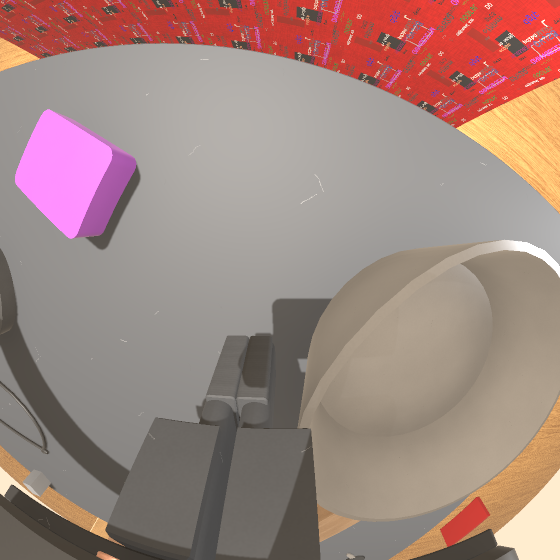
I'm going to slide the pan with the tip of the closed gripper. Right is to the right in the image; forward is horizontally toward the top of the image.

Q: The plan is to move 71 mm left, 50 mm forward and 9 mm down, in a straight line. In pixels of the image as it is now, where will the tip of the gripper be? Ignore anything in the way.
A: (110, 245)

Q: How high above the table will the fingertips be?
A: 29 mm

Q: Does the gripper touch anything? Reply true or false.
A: false

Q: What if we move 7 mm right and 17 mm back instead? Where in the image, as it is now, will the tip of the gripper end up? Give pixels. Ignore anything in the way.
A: (268, 392)

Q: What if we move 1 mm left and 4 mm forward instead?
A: (247, 353)
